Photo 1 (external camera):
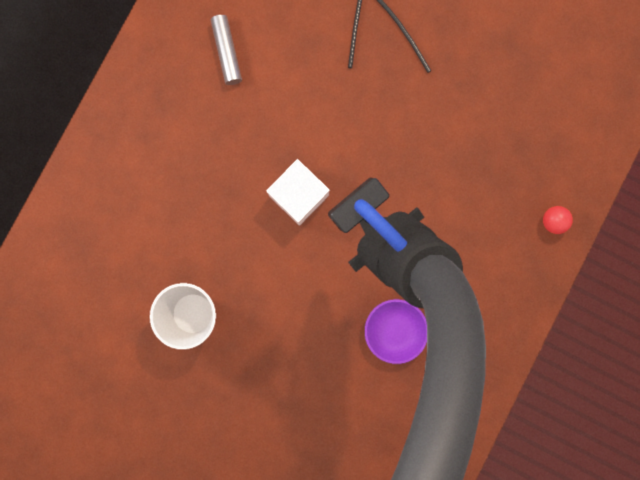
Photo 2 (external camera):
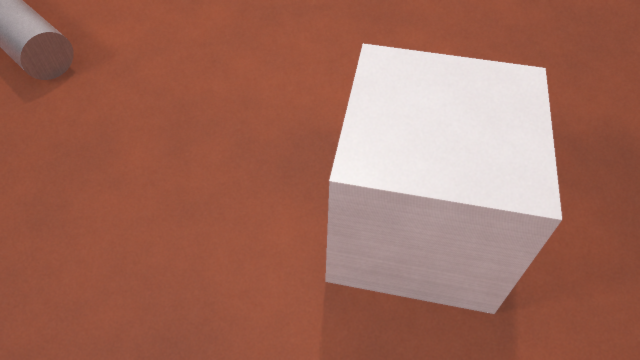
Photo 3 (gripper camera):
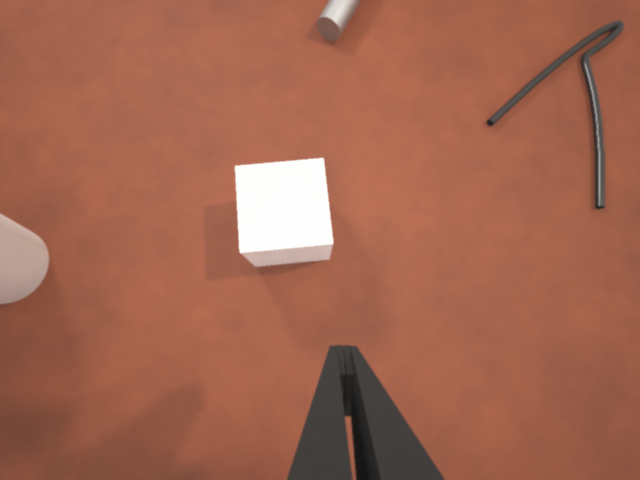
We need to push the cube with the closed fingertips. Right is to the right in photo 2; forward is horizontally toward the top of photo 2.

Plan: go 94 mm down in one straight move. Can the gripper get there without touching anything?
Yes.
